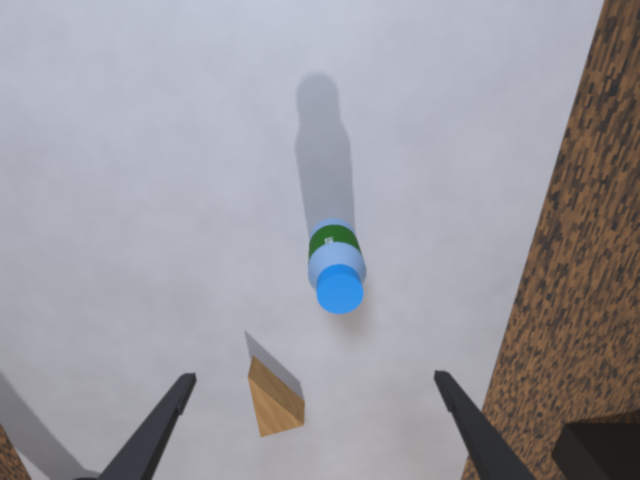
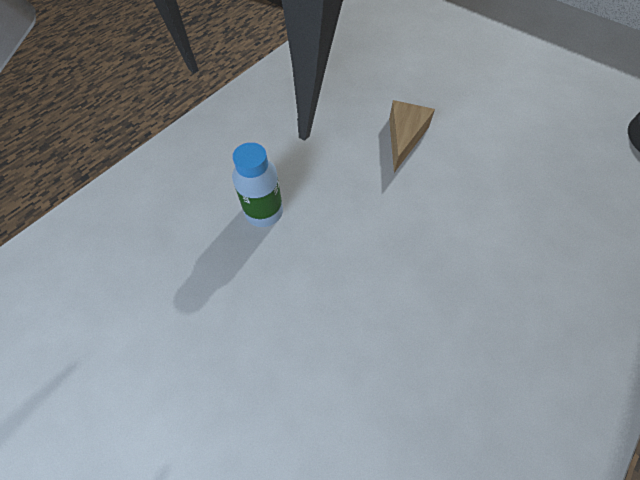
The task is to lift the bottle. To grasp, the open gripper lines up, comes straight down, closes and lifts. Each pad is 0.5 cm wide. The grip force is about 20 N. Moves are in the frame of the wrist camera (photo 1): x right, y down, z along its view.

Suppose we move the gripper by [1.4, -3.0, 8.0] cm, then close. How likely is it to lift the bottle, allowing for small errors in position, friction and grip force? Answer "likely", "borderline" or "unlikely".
likely
